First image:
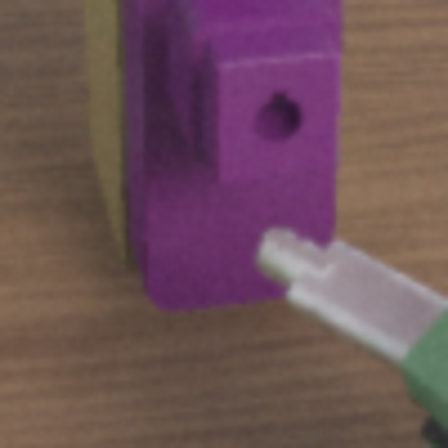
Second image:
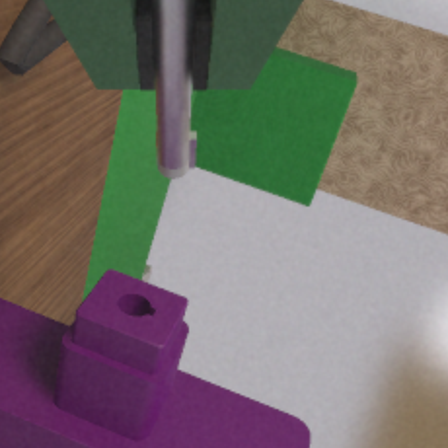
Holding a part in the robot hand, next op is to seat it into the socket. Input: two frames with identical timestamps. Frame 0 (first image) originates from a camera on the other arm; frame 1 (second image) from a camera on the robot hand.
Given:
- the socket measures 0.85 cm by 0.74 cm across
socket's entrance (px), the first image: (278, 120)
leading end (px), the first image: (274, 251)
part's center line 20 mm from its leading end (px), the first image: (389, 317)
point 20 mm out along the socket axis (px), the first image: (312, 195)
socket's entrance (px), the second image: (134, 304)
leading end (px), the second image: (173, 165)
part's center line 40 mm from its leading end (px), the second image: (173, 20)
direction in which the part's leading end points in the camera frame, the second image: [0.00, 0.38, 0.93]
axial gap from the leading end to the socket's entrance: 3.13 cm
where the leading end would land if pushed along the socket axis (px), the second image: (145, 284)
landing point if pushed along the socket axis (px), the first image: (225, 128)

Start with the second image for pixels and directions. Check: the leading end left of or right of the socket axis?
right

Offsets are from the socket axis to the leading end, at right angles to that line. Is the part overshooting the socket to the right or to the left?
right

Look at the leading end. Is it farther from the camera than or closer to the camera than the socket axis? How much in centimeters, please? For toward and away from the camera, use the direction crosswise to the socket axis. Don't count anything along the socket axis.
farther, 0.78 cm

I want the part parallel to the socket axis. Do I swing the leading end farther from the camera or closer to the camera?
closer

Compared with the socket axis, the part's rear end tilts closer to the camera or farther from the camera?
closer

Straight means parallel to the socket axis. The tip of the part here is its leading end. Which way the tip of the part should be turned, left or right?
It should be turned to the left.

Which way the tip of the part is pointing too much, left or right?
It points too much to the right.

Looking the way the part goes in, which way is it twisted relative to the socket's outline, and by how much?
Counterclockwise, 22.1°

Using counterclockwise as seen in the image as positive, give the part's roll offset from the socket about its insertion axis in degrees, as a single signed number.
22.1

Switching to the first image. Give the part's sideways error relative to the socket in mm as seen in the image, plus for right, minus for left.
-7.6 mm
